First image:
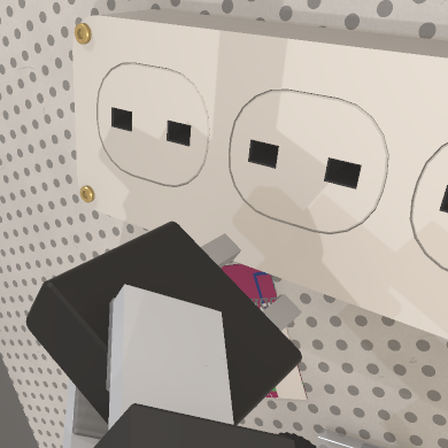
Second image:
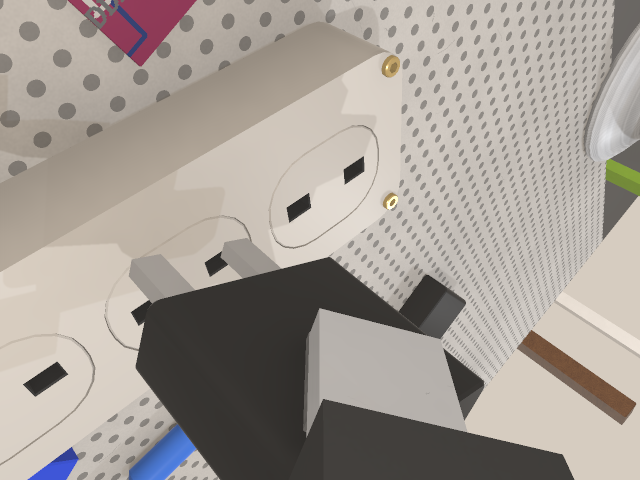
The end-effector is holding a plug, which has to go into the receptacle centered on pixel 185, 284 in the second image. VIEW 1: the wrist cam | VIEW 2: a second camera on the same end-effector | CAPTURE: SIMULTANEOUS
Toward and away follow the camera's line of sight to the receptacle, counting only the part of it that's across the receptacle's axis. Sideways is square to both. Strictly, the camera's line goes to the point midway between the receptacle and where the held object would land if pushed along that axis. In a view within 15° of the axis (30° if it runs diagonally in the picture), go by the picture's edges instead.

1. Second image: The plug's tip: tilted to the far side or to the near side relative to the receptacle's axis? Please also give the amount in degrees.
near side, 1°
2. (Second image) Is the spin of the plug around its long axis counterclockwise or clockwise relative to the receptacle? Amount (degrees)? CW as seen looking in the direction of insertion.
clockwise, 29°
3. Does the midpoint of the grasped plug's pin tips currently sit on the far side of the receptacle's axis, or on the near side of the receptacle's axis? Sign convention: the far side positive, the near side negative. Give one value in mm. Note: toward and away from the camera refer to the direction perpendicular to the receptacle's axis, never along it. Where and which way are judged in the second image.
-25.4
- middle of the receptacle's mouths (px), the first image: (301, 163)
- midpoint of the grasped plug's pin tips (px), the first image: (259, 275)
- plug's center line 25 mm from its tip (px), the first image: (205, 314)
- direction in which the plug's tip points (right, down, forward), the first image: [0.64, -0.37, 0.68]
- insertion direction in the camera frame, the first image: [0.63, -0.39, 0.67]
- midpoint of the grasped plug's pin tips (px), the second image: (191, 254)
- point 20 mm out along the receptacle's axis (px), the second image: (229, 330)
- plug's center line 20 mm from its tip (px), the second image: (247, 310)
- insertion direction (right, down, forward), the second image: [-0.66, -0.52, 0.54]
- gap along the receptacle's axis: 16.1 mm
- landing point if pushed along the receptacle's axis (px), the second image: (152, 216)
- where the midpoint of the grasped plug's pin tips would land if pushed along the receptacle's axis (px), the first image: (288, 254)
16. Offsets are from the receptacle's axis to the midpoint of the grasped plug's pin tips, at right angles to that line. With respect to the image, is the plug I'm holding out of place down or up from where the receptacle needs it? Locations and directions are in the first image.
down
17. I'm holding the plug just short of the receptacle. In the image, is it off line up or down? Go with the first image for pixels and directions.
down
